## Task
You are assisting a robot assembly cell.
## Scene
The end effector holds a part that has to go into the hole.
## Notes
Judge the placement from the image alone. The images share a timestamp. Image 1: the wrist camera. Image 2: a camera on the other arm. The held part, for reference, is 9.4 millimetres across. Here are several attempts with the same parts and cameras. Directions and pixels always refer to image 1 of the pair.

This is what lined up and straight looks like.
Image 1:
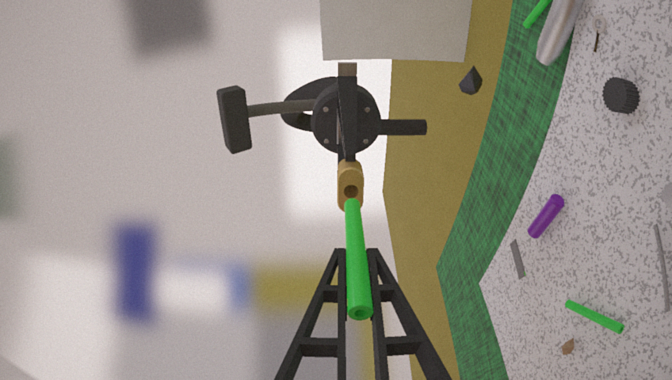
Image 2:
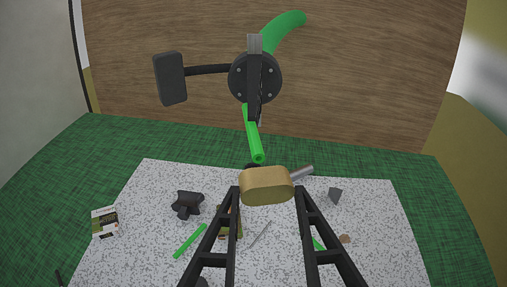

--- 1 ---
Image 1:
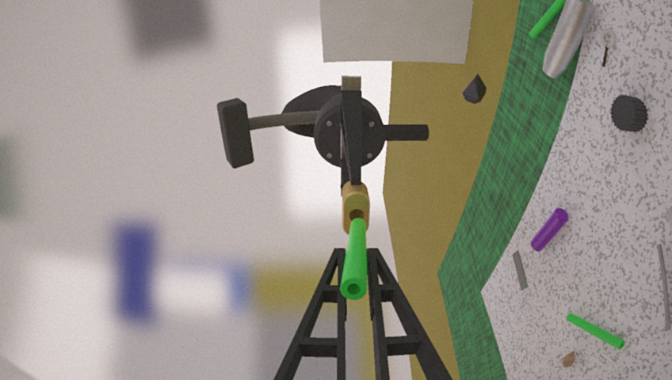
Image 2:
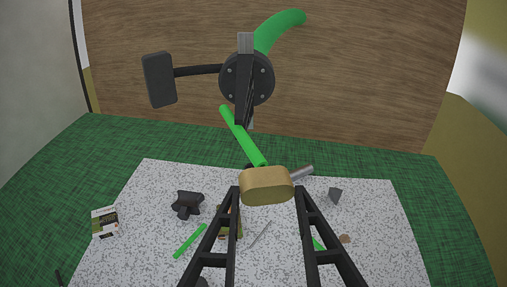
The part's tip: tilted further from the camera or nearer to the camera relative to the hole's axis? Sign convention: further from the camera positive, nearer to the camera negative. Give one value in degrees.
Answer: 18
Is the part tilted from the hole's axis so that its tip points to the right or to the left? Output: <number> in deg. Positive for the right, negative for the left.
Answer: 3
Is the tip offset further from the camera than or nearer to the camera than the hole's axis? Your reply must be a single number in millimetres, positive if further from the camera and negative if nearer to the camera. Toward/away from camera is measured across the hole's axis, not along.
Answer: 1.3
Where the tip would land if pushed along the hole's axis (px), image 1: (357, 217)
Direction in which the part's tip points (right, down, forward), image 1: [0.09, -0.14, 0.99]

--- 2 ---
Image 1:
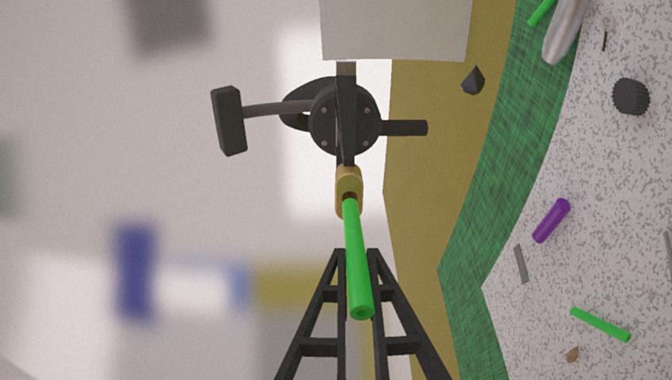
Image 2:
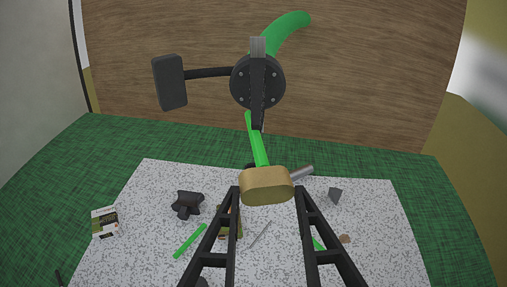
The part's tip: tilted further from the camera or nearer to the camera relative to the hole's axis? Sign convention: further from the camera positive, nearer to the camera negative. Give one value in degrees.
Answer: 0
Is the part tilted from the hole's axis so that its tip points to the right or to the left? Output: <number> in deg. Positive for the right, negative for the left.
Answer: -1
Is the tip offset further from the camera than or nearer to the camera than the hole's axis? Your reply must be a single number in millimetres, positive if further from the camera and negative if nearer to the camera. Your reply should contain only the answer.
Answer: 1.6
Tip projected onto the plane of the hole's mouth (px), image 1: (349, 200)
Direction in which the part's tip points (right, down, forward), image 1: [-0.02, -0.43, 0.90]
